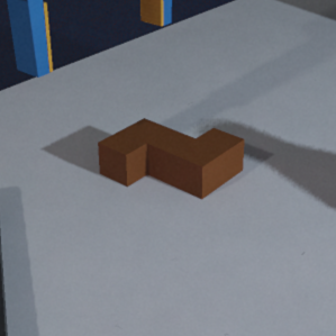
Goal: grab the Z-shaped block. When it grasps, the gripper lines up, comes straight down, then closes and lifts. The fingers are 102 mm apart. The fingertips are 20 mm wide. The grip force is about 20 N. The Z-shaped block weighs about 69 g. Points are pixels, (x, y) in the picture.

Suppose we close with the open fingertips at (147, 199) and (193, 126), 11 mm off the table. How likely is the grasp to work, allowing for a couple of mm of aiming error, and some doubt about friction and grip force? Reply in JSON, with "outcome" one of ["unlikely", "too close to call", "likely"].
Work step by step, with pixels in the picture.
Way in: clear.
The fingers overlap it by 14 mm from their tips.
Width at the pads: 35 mm
Once gripped, the pads press on it head-on.
Weight: about 69 g
Center of mass: (171, 156), 1 mm horizontally from the middle of where it's gripped
The pads can hold that.
Answer: {"outcome": "likely"}
